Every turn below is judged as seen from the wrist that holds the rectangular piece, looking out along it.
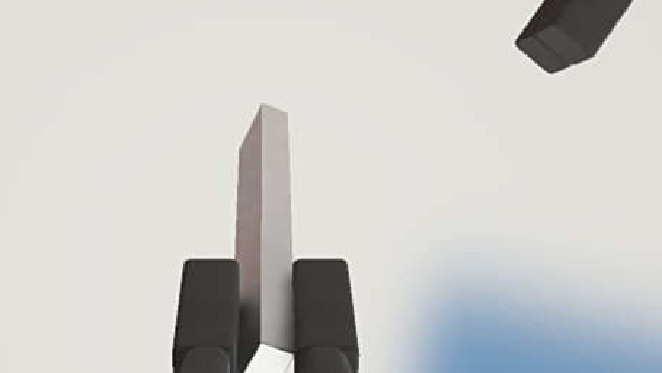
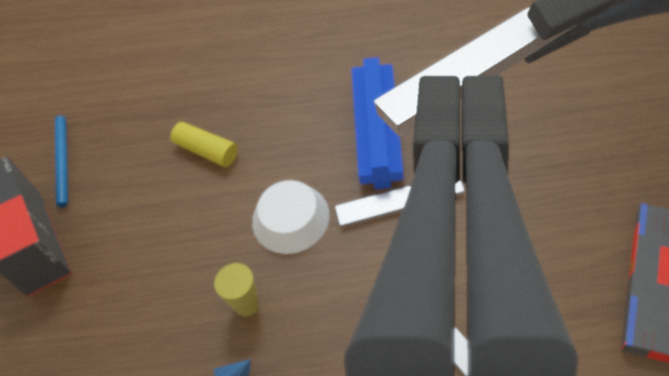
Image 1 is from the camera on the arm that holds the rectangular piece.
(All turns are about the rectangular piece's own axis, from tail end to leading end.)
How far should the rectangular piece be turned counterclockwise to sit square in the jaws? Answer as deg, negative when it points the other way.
24
